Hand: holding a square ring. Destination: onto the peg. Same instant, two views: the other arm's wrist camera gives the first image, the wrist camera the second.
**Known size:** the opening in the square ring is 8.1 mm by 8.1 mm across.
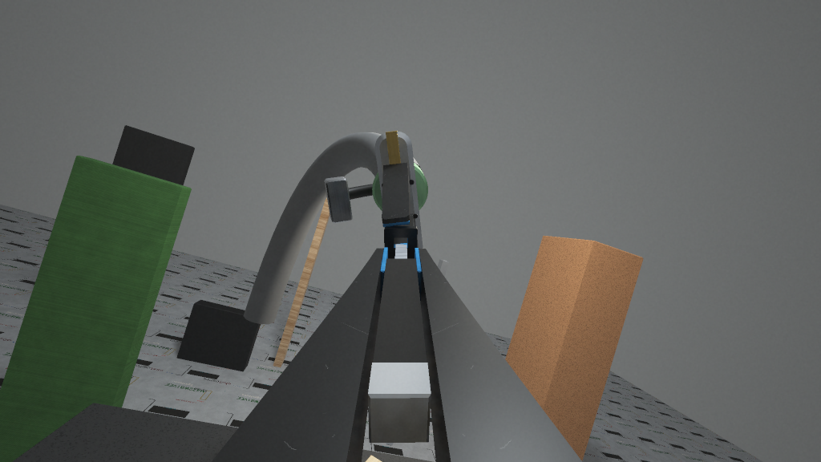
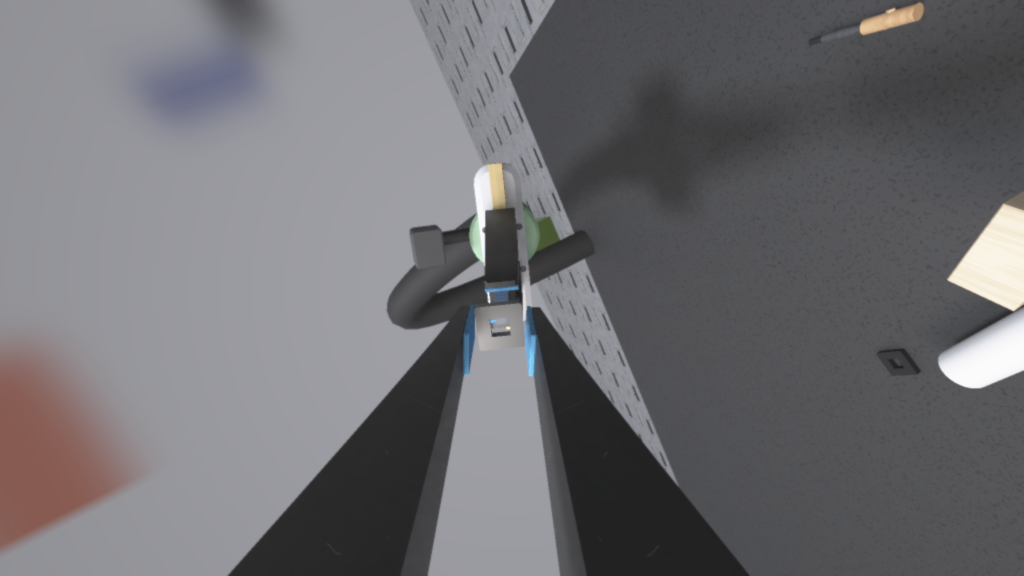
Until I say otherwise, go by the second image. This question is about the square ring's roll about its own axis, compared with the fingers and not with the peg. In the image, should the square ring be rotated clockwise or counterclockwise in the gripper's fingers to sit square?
clockwise
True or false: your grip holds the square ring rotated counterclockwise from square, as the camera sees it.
True
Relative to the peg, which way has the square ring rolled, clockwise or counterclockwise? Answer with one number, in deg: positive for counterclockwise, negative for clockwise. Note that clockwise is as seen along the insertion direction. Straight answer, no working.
0
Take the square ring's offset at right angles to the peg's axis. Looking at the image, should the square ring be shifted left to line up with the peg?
No
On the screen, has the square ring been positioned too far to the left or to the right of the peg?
It has been positioned too far to the left.
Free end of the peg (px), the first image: x=401, y=249
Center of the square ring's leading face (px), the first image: x=400, y=244
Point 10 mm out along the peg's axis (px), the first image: x=401, y=243
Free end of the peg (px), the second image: x=502, y=317
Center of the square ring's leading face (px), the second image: x=500, y=323
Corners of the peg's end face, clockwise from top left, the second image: x=494, y=311, x=508, y=310, x=509, y=323, x=495, y=324
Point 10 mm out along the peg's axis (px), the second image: x=501, y=326
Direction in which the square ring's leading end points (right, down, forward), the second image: [-0.02, -0.30, 0.95]
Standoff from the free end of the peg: 8 mm
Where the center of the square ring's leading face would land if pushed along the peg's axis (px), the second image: x=500, y=316
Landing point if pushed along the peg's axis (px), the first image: x=400, y=248
